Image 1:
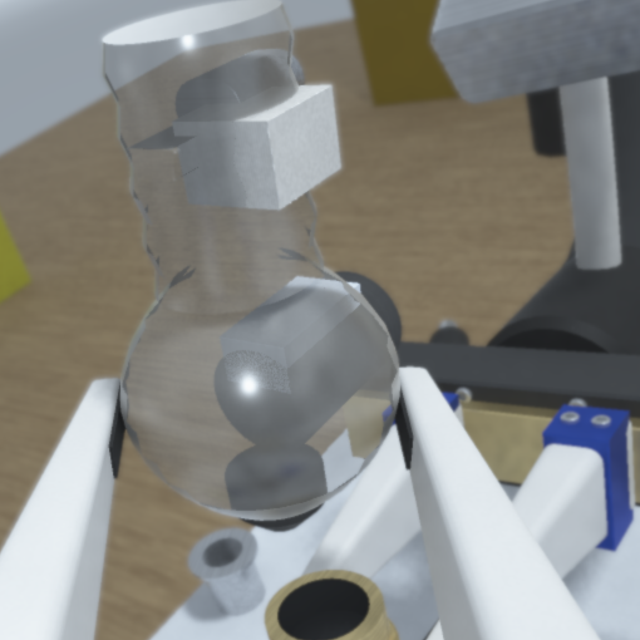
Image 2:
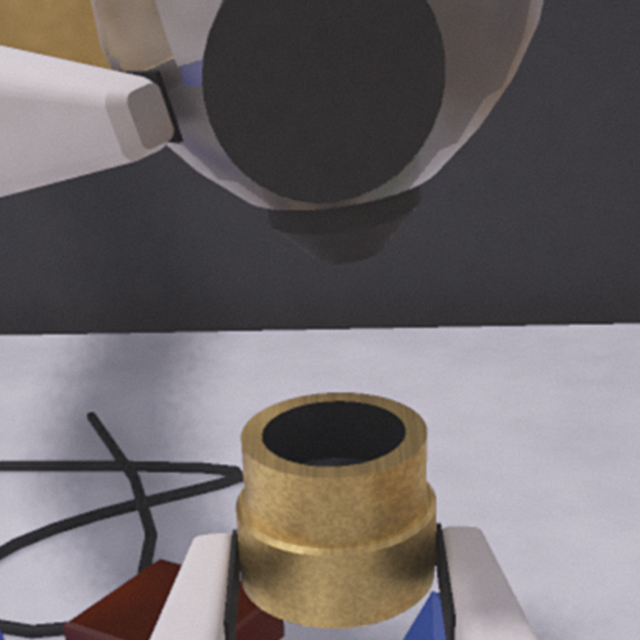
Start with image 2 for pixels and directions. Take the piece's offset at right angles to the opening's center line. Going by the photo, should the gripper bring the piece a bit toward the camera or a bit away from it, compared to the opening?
A bit toward the camera, 1.9 mm.
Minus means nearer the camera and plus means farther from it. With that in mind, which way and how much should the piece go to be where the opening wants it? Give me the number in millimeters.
-1.9 mm
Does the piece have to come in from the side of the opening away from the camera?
Yes
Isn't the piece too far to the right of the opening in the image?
Yes
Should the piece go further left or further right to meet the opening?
left
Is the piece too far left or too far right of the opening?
right
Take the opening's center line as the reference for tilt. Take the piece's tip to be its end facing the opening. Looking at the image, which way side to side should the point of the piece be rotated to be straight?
Left
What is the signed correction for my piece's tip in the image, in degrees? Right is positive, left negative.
-6°
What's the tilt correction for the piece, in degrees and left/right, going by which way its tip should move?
6° left
